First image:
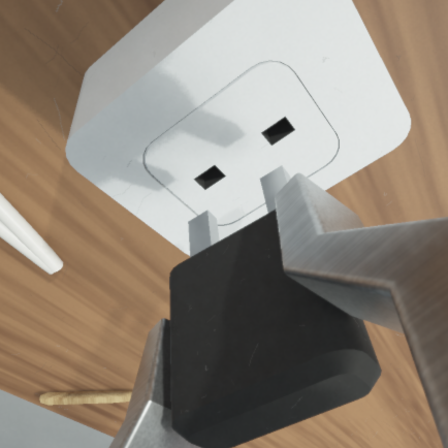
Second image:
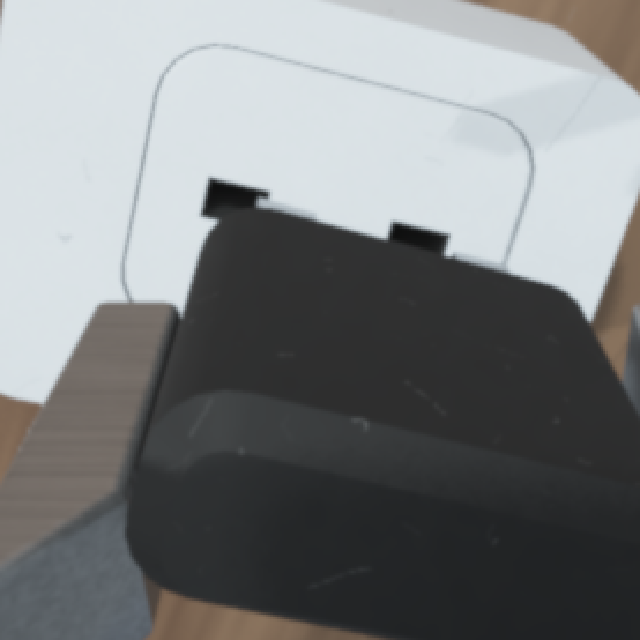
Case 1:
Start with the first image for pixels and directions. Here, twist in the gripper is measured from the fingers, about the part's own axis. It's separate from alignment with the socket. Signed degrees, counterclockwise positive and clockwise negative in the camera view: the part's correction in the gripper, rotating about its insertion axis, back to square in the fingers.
17.7°

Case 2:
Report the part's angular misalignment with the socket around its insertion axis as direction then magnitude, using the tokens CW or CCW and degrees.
CW 2.2

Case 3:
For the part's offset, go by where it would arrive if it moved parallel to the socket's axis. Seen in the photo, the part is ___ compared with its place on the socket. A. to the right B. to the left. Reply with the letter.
B

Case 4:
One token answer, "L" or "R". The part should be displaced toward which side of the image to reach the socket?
R

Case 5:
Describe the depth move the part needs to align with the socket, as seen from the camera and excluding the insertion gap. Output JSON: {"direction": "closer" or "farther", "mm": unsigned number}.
{"direction": "closer", "mm": 4.8}

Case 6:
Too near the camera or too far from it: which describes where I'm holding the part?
Too far from it.

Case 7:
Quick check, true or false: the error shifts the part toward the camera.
False
